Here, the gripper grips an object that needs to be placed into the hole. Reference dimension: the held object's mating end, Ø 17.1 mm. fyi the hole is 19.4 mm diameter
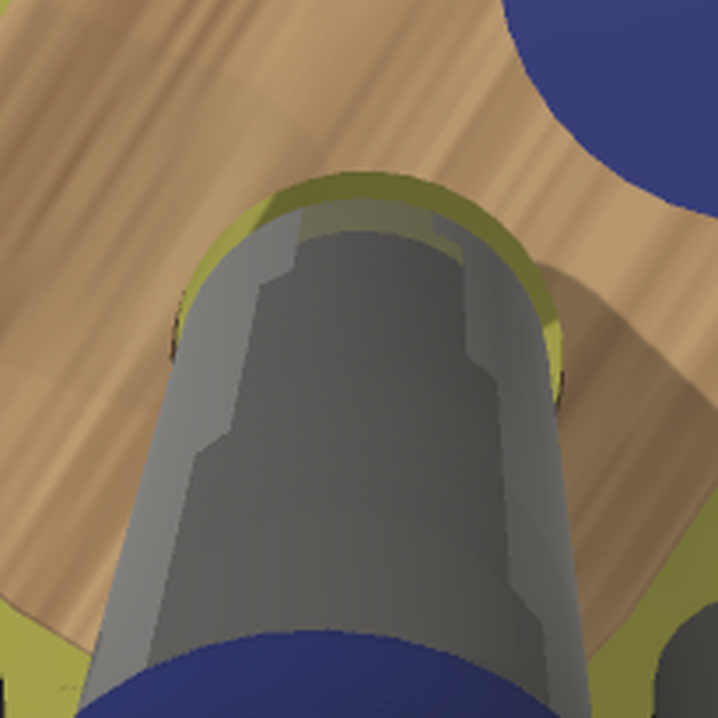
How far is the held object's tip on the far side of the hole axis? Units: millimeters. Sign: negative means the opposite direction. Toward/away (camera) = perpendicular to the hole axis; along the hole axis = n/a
-2
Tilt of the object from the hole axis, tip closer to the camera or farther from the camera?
Closer
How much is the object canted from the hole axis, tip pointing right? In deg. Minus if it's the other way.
-1
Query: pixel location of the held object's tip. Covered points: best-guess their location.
[363, 372]
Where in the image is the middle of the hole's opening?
[367, 364]
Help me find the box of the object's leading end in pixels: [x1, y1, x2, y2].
[197, 211, 529, 530]
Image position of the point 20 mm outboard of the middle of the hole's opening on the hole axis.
[349, 497]
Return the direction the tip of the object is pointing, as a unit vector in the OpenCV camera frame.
[0.00, -0.16, 0.99]
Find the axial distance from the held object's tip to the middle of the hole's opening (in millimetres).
9 mm
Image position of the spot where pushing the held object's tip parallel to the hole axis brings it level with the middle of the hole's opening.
[370, 321]
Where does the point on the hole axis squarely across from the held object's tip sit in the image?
[360, 418]
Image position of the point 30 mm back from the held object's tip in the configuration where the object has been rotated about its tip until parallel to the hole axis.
[329, 611]
